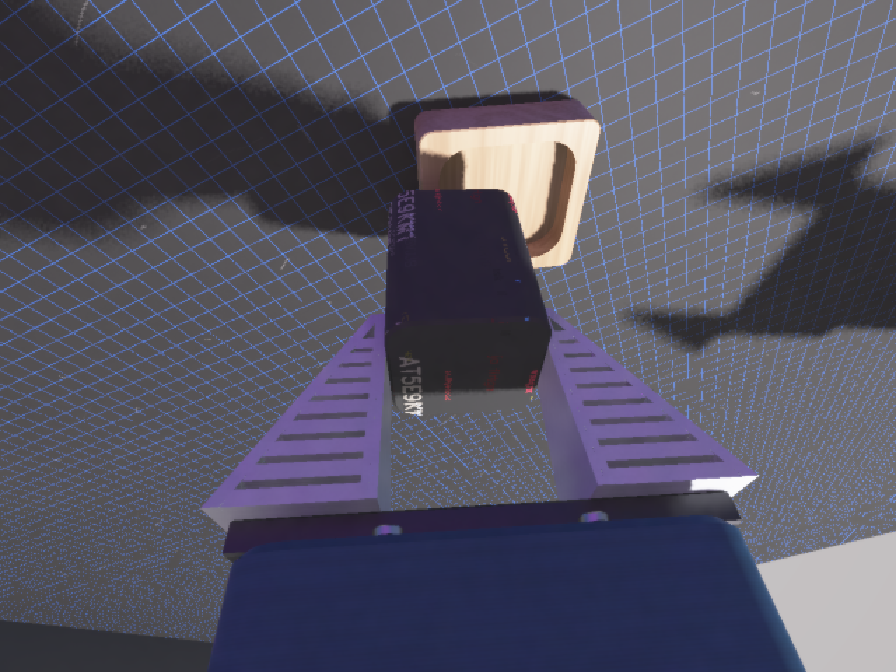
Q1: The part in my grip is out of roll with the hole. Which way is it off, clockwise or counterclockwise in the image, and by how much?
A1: Clockwise, by 2°.
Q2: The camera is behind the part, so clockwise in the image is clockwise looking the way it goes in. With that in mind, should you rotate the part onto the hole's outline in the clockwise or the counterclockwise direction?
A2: Rotate it in the counterclockwise direction.
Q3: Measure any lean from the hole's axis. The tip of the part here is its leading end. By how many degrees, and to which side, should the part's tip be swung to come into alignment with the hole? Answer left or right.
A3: 4 degrees, left
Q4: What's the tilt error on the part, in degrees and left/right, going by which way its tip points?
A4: 4° right
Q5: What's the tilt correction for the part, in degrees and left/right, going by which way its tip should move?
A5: 4° left
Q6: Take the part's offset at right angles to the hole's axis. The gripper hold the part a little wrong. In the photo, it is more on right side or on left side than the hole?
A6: Left side
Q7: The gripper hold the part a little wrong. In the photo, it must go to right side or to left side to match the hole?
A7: Right side
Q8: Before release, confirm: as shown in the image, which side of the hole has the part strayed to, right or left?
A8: Left
